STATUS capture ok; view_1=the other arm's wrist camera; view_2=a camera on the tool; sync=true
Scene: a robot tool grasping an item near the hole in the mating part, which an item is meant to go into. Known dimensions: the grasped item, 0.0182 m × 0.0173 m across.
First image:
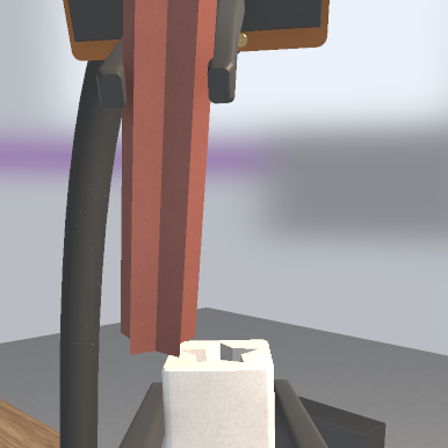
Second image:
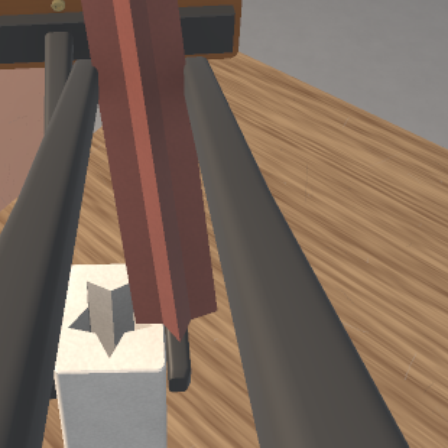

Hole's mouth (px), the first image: (218, 353)
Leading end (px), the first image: (156, 340)
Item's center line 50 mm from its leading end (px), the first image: (164, 122)
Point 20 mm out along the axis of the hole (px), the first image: (216, 268)
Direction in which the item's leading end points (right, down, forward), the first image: [-0.06, 0.92, 0.38]
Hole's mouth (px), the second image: (110, 313)
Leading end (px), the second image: (175, 306)
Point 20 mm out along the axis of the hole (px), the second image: (106, 257)
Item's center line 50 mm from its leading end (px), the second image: (145, 109)
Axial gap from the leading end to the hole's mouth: 3.2 mm
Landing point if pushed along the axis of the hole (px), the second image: (175, 315)
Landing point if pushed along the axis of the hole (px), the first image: (157, 353)

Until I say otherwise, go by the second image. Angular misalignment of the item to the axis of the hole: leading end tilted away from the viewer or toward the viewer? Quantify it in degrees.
Toward, 13.4°

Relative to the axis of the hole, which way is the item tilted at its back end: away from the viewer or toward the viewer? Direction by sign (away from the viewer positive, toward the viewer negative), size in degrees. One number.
13.4

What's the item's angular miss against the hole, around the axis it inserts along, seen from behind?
3.7 degrees counterclockwise

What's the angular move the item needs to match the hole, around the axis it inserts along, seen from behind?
3.7 degrees clockwise

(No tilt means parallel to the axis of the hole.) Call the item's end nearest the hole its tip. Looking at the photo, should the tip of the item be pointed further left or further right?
It should be pointed further left.

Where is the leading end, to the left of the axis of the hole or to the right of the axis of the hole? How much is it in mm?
Right, 14.6 mm

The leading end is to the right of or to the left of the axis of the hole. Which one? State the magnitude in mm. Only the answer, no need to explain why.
Right, 14.6 mm

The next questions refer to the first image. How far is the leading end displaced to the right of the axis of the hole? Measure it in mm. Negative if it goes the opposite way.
-14.5

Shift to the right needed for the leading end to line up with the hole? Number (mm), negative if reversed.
14.5
